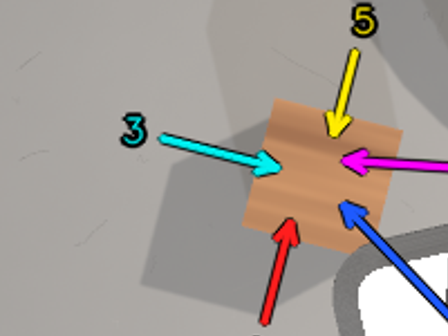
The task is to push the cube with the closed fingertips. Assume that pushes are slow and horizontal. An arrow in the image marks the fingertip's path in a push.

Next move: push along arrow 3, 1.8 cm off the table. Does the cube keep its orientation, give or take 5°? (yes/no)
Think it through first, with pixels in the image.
The push goes from [162, 138] to [276, 167].
In the image, it goes mostly right.
The center of mass is at [325, 181].
The push's line passes through the center of mass.
Pushing right, through the center of mass, slides it with almost no turn.
Answer: yes
